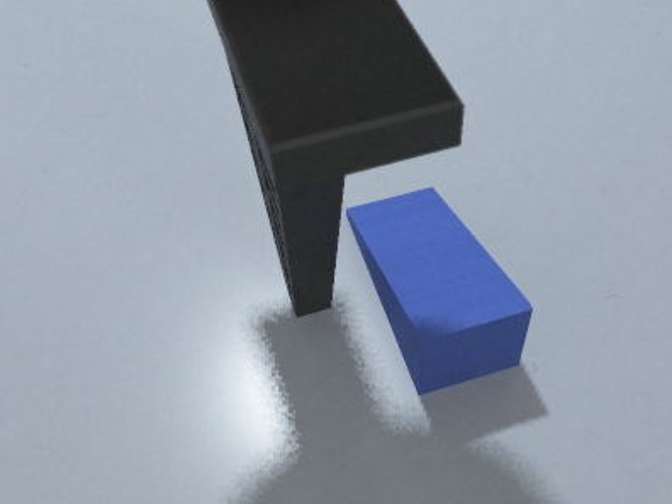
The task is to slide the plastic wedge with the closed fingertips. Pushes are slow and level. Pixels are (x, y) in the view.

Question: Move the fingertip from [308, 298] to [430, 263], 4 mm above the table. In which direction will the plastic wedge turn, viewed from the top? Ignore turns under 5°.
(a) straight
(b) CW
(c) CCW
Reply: b

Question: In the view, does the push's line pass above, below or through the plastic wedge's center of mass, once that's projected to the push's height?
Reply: Above it

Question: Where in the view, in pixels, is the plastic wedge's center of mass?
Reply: [437, 288]

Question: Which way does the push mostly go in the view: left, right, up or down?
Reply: right
